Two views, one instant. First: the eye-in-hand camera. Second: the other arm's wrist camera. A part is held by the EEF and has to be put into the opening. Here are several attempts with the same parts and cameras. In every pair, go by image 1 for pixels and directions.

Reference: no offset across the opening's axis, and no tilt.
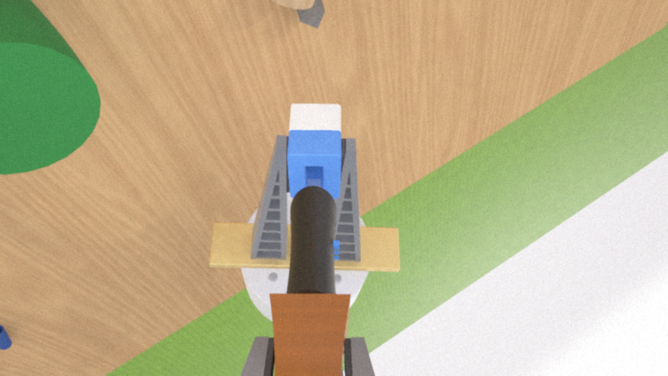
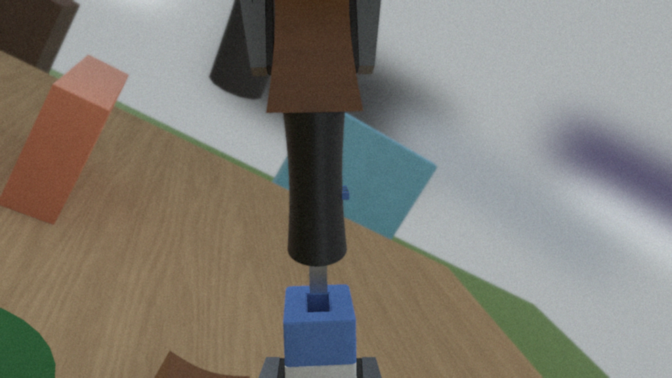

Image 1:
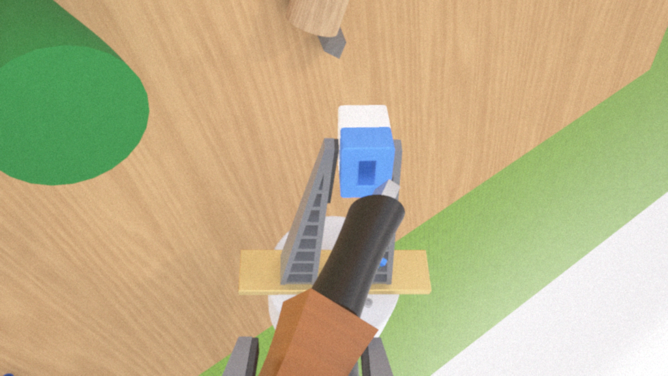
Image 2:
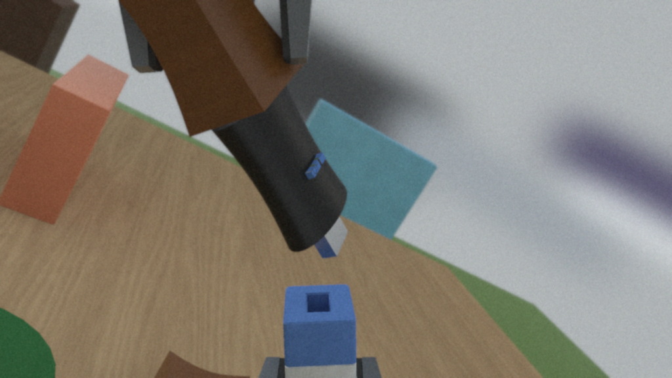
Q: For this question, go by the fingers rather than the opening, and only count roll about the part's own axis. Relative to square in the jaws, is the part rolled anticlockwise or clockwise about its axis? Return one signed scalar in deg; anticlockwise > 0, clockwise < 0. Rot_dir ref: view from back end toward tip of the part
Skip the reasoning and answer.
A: -24

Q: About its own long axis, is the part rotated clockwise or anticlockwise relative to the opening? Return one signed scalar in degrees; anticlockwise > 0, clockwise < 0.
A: -27

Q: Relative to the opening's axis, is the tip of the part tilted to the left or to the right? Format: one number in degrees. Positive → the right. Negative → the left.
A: 29

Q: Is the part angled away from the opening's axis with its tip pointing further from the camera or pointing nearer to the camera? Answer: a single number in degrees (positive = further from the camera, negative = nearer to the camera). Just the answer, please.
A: -10

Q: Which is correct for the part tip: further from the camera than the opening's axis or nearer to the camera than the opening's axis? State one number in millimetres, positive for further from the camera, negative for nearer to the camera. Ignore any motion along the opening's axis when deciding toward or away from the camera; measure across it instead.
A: -4.9

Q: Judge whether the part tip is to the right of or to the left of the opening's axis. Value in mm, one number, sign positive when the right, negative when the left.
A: 5.8

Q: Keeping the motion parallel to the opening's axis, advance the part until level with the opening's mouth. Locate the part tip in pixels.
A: [382, 160]

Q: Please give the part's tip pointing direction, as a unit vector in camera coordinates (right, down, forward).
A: [0.41, -0.77, 0.49]

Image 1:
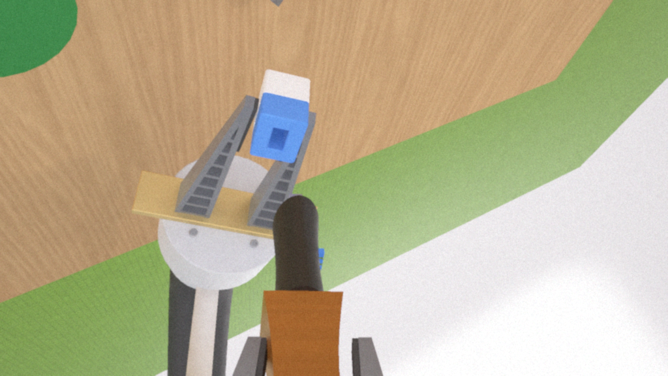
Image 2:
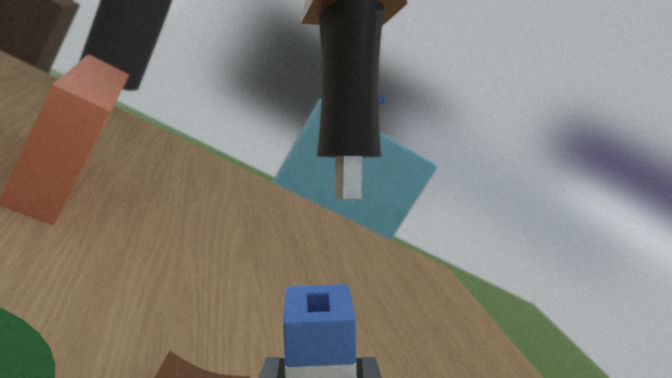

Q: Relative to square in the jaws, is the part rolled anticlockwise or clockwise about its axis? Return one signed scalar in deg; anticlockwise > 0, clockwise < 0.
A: -7

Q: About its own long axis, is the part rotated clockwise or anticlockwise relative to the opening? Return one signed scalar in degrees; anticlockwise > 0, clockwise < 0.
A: 9

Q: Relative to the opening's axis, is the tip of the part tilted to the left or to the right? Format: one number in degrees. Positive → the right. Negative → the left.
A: -4

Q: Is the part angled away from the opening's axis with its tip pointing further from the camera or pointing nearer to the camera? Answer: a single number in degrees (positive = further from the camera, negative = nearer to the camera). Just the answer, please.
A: 9

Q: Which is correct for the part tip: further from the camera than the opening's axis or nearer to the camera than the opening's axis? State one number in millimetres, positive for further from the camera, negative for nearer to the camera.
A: 1.9

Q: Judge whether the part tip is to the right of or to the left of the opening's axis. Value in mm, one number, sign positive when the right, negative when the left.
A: 7.3

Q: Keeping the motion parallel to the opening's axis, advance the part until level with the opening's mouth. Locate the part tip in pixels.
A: [298, 145]

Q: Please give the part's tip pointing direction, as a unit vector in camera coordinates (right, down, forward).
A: [-0.09, -0.67, 0.74]
